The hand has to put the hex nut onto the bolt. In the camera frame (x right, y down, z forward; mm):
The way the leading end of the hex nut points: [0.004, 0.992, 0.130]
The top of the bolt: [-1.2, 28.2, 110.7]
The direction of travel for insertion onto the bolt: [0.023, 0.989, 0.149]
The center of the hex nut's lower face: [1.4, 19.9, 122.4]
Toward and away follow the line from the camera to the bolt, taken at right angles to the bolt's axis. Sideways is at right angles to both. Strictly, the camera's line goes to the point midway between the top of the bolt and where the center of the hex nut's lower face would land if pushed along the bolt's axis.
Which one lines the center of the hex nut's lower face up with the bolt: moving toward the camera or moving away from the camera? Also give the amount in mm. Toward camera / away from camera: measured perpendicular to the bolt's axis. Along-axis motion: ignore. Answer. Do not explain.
toward, 12.8 mm

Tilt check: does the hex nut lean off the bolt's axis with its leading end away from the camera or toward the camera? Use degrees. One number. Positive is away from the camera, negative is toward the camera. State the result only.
-1

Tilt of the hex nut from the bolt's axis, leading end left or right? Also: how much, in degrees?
left, 1°
